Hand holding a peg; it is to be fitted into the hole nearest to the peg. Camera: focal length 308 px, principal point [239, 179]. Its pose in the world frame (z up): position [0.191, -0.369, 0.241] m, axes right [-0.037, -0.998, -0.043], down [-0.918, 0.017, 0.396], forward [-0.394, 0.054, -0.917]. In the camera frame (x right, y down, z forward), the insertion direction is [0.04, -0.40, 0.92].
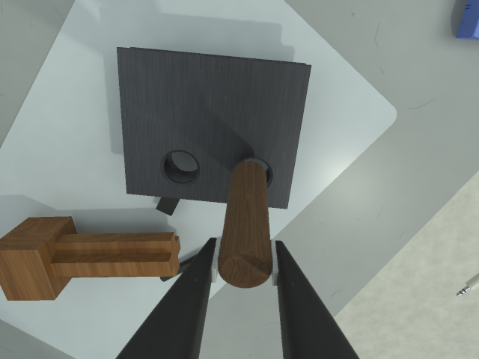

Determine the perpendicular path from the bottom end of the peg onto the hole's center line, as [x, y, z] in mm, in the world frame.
[-6.0, -2.5, 0.0]

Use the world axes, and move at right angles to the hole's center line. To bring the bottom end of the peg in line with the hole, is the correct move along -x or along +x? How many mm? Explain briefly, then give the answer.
Move right ≈ 2.8 mm, along [-0.04, -1.00, 0.00]
Move to the far side ≈ 5.9 mm, along [-1.00, 0.04, 0.00]
x: 2.8 × -0.04 + 5.9 × -1.0 = -6.0 mm
Answer: 6.0 mm -x

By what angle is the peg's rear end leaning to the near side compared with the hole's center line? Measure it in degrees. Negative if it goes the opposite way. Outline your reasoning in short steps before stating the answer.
If it were straight, the peg would be seen about 23° from end-on
It's seen about 28° from end-on
Its rear end leans 28 - 23 = 5° to the far side, so its tip points to the near side
Answer: -5

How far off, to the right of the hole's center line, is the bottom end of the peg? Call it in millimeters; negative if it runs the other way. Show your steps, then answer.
Tip at [248, 175], hole at [252, 176]
Gap along the axis ≈ 13.4 mm
Pushed straight in, it lands at [249, 168]
Its miss has a component of 4.0 px left
Scale that way ≈ 1.43 px/mm
Offset = 4.0 / 1.43 = 2.8 mm
Answer: -2.8

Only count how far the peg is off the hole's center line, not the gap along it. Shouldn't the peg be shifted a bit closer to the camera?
No

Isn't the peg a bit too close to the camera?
Yes

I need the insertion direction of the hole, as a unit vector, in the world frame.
[0.00, 0.00, -1.00]

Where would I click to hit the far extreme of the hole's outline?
[252, 191]

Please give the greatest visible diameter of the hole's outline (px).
35

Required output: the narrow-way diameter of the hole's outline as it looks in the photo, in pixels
32

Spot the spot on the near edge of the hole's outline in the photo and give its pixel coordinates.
[253, 159]

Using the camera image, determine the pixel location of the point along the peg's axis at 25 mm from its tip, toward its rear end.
[247, 195]

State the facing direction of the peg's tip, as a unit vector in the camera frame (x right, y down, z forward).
[0.05, -0.47, 0.88]

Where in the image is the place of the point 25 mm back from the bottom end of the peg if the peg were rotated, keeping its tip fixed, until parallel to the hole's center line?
[248, 191]

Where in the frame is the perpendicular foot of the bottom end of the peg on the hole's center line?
[252, 183]

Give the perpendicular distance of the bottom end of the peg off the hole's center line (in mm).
6.5
